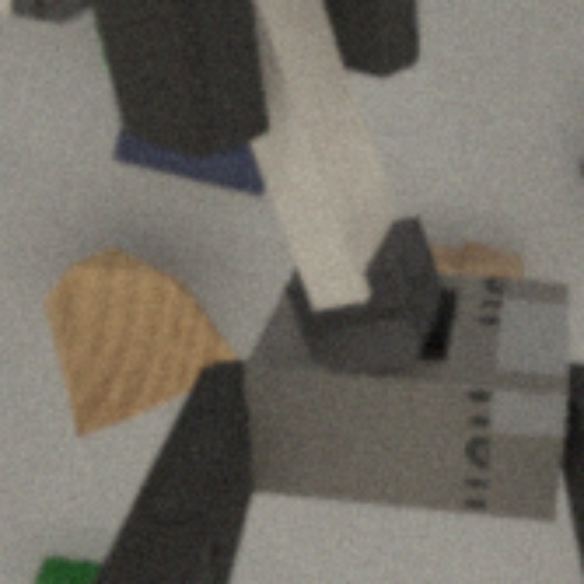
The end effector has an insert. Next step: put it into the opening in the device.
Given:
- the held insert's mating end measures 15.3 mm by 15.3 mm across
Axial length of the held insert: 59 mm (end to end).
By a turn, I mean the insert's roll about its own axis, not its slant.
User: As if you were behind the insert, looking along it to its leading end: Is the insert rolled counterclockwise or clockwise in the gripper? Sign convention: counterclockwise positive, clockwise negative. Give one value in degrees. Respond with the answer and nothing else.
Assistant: 26

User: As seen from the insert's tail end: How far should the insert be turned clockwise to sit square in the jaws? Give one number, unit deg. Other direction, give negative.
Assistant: 26

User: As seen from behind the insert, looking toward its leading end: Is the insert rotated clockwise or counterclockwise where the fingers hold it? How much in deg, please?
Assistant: 26° counterclockwise
